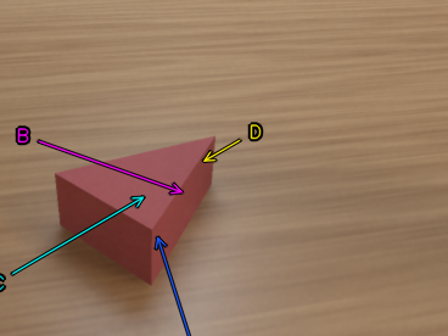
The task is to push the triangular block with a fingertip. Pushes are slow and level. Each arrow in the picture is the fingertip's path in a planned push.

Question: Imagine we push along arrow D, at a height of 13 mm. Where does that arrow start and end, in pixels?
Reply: From [239, 140] to [204, 160]

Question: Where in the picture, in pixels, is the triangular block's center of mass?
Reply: [143, 202]

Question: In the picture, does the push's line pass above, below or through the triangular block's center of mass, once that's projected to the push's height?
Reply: Through it

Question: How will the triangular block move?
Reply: It slides along with almost no turn.
